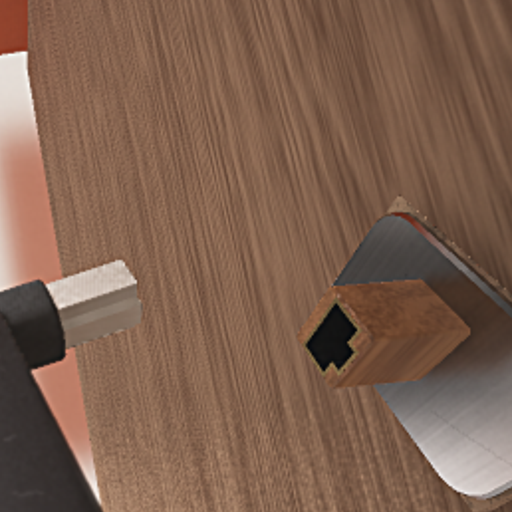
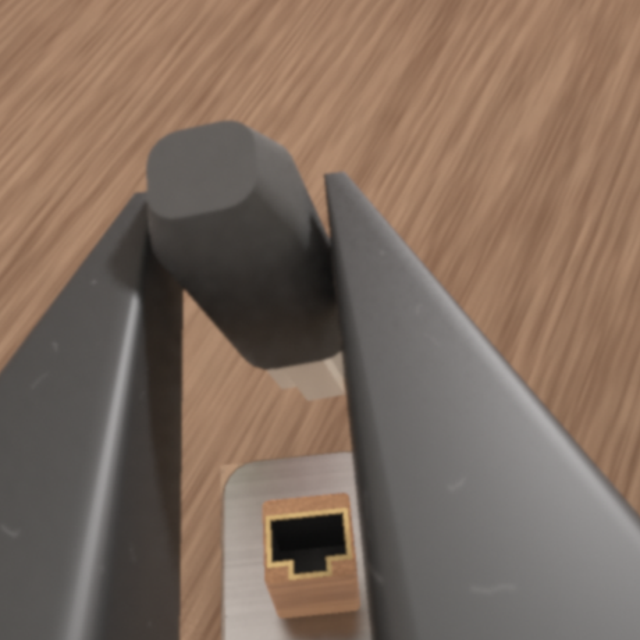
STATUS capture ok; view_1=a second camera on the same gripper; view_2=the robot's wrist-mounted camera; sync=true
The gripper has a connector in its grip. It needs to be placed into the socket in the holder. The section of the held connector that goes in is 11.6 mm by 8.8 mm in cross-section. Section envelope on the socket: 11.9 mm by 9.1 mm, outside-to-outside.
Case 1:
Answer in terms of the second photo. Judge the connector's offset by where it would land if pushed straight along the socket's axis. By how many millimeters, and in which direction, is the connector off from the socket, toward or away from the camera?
9.9 mm away from the camera
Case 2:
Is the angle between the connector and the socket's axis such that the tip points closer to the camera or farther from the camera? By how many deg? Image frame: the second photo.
9 deg farther
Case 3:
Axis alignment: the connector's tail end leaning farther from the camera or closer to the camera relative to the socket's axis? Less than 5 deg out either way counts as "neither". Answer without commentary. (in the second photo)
Closer
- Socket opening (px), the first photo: (329, 338)
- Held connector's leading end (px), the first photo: (129, 293)
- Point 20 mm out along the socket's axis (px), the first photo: (225, 347)
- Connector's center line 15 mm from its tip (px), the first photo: (53, 318)
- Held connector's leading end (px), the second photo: (322, 359)
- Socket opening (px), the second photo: (308, 537)
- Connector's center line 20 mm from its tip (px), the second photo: (284, 299)
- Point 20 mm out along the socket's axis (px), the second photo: (296, 486)
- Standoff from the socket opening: 36.2 mm
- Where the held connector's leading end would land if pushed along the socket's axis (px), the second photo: (337, 472)
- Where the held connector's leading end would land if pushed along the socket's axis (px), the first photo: (315, 278)
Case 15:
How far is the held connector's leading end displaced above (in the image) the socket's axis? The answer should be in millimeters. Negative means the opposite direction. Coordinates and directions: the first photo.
11.5
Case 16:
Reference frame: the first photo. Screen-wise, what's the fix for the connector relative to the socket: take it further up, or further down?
Take it further down on the screen.
